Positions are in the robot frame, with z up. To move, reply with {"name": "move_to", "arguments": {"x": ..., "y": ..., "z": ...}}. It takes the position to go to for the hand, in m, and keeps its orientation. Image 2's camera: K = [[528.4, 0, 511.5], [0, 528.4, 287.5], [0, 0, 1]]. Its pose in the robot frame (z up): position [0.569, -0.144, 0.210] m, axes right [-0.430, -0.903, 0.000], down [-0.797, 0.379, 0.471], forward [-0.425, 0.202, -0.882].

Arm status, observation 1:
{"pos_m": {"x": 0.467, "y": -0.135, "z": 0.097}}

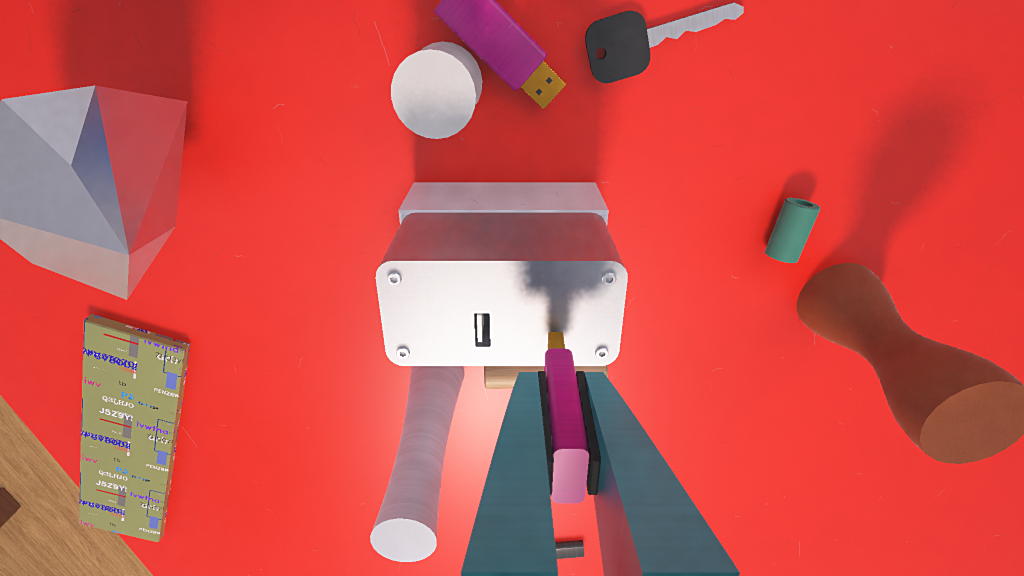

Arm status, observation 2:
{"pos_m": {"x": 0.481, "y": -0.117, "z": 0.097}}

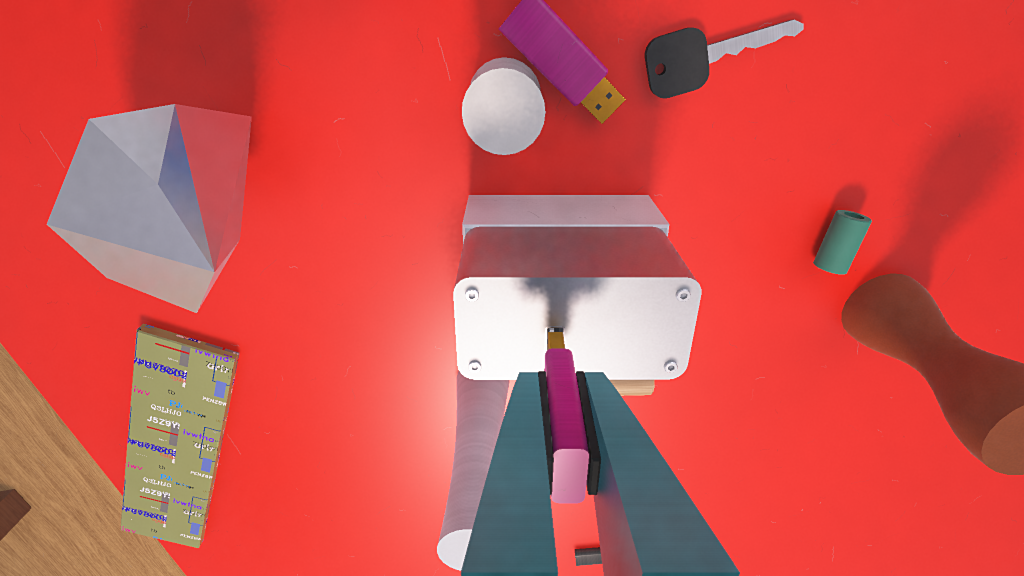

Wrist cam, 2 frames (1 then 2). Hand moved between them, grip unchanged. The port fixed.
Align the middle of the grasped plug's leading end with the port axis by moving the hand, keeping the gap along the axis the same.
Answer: {"name": "move_to", "arguments": {"x": 0.481, "y": -0.117, "z": 0.097}}
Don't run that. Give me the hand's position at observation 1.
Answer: {"x": 0.467, "y": -0.135, "z": 0.097}
